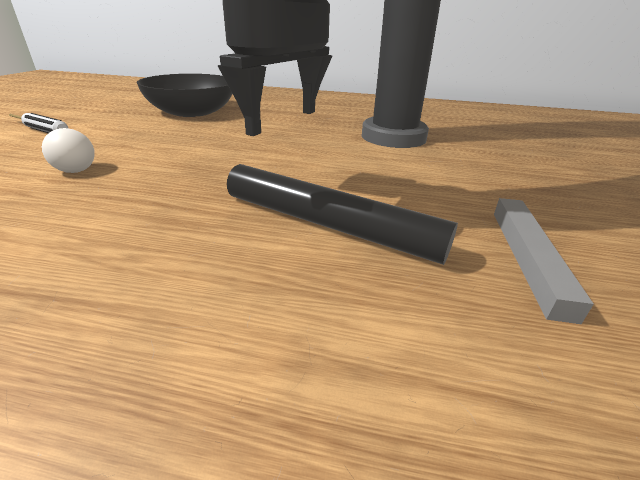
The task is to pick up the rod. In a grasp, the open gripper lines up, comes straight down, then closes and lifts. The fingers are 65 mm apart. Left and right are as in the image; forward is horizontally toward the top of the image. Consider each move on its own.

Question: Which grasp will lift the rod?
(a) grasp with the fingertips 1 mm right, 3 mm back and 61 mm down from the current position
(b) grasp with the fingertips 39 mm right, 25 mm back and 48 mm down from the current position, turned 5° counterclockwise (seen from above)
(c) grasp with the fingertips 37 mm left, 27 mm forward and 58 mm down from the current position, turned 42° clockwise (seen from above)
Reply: (a)

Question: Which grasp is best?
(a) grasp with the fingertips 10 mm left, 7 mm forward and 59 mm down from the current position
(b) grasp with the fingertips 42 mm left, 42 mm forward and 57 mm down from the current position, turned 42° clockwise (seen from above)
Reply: (a)

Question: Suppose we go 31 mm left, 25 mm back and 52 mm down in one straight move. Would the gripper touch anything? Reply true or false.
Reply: true
